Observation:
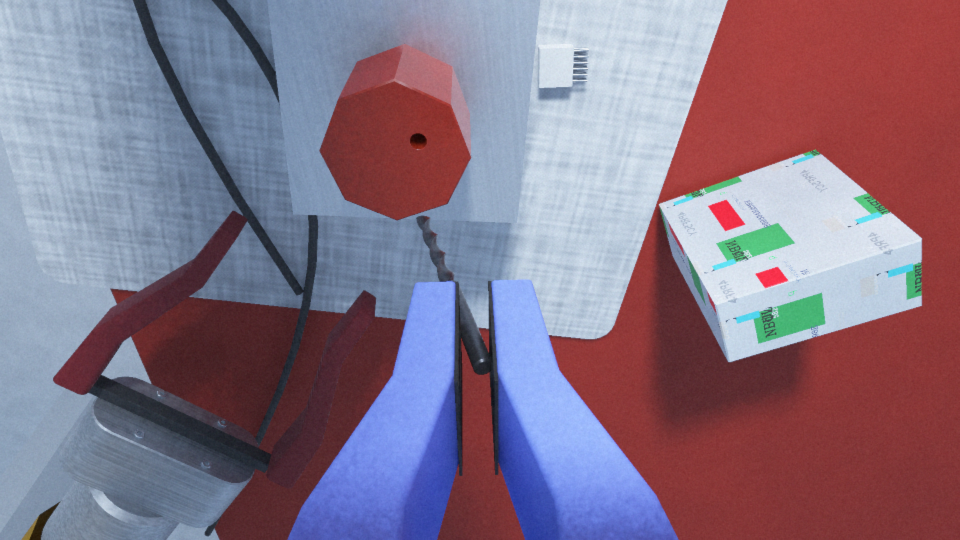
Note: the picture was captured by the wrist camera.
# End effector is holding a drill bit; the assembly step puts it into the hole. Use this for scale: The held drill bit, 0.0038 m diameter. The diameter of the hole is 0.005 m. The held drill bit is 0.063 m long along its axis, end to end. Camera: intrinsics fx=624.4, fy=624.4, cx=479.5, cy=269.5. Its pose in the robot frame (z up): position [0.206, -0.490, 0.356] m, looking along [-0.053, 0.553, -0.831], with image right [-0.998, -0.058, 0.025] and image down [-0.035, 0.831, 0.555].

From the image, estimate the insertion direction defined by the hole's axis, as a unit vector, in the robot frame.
[0.00, 0.00, -1.00]
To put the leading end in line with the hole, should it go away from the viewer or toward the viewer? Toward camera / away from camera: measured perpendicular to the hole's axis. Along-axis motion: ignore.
Toward
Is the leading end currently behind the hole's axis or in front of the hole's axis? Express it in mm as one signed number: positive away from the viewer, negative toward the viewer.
9
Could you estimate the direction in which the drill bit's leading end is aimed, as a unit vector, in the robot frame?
[0.22, 0.06, -0.97]
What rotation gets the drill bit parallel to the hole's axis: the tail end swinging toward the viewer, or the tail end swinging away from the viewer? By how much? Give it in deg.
4.7° away
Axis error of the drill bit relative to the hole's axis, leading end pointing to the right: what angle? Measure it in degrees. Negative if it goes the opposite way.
-12.5
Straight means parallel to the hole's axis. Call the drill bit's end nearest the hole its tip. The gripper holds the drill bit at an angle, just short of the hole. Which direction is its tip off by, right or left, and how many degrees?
Left, 12.5 degrees
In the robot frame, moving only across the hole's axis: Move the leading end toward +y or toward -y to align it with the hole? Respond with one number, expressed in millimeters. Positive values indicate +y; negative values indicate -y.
-9
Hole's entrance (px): (418, 141)
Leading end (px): (423, 218)
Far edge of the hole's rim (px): (417, 149)
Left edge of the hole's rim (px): (409, 140)
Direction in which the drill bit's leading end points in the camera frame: [-0.25, -0.50, 0.83]
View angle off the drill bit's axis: 27.7°
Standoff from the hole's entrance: 30 mm
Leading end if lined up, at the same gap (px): (411, 187)
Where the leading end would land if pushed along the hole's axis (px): (428, 170)
